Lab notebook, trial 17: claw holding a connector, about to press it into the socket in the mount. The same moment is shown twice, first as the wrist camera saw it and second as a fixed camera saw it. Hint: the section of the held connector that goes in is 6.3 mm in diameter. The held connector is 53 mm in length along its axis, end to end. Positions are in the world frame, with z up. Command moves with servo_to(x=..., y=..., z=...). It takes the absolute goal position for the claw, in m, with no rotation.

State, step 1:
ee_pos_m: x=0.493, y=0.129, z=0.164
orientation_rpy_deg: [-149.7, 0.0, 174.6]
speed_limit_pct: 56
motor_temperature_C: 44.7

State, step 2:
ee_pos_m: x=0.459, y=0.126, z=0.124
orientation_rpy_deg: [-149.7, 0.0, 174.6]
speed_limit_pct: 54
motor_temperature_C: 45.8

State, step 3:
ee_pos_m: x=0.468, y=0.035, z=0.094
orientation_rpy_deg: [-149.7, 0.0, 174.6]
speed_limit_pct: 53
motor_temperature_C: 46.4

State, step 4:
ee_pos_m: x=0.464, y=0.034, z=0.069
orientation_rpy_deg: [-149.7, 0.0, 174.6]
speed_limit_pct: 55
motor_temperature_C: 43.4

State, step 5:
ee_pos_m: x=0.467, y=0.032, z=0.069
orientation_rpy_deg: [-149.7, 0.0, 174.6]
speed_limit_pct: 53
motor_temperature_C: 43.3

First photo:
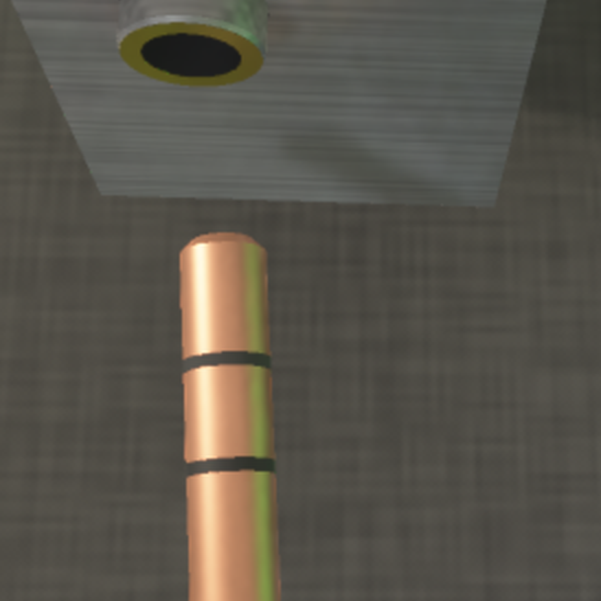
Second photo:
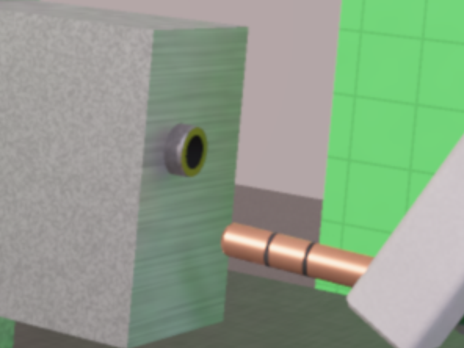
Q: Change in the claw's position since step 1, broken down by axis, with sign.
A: x=-0.026, y=-0.097, z=-0.095
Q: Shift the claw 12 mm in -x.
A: servo_to(x=0.455, y=0.032, z=0.069)
